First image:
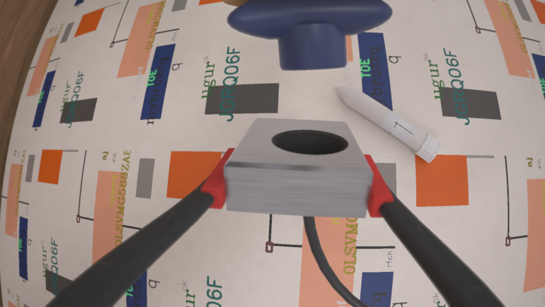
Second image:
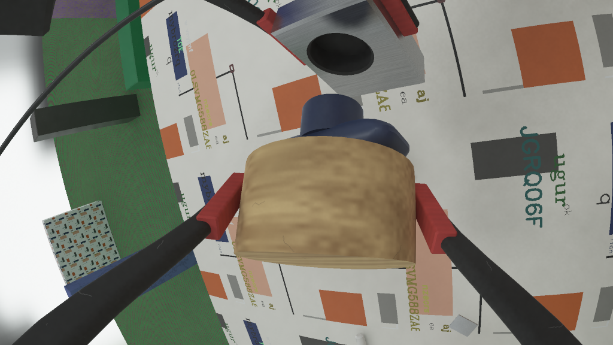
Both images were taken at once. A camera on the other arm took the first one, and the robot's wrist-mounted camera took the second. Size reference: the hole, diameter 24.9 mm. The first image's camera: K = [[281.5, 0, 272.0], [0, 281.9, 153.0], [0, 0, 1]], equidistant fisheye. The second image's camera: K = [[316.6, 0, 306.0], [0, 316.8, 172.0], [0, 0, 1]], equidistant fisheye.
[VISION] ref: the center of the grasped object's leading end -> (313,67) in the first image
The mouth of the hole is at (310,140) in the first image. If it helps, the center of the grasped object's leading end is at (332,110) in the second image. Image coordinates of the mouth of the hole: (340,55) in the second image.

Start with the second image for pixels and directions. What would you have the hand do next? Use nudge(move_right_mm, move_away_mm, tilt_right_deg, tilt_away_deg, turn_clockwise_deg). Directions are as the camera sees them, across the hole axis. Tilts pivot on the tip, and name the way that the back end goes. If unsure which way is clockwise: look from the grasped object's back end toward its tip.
nudge(0.0, -0.1, -5, 3, 0)
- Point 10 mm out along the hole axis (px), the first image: (311,112)
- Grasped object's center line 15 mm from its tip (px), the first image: (310,22)
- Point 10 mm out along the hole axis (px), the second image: (337,75)
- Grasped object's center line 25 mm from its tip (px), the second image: (329,175)
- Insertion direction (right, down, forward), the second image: [0.15, -0.94, 0.29]
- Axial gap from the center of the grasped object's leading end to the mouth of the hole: 25.1 mm
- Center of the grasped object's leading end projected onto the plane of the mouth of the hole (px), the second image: (340,55)
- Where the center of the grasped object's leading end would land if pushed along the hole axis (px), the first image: (310,140)
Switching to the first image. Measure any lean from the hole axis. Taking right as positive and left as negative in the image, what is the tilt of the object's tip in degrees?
6°
